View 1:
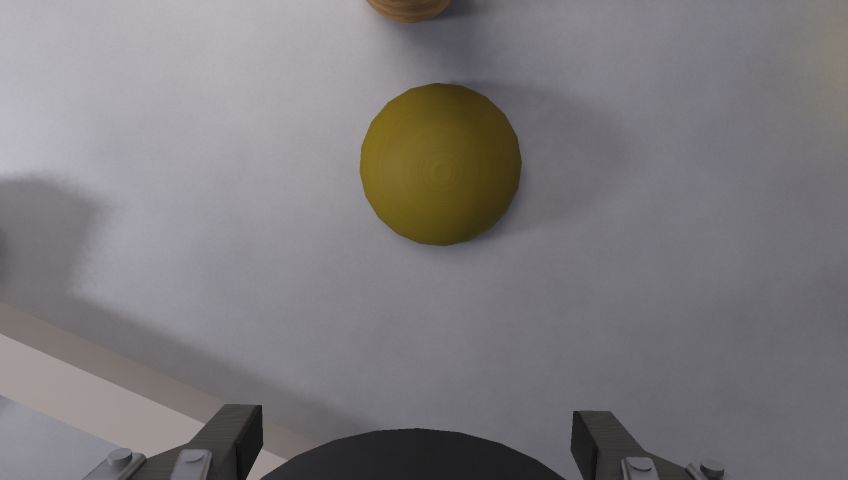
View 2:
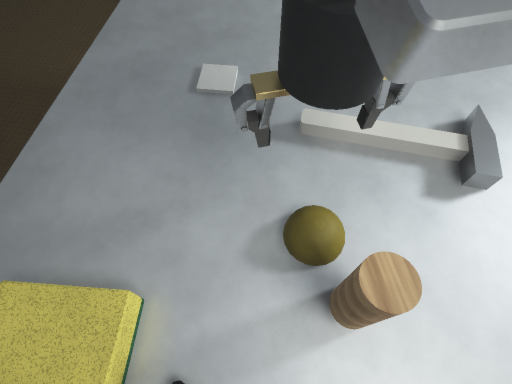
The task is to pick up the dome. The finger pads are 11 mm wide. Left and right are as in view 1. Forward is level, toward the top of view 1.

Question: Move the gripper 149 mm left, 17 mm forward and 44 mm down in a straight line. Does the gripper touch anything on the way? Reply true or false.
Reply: false
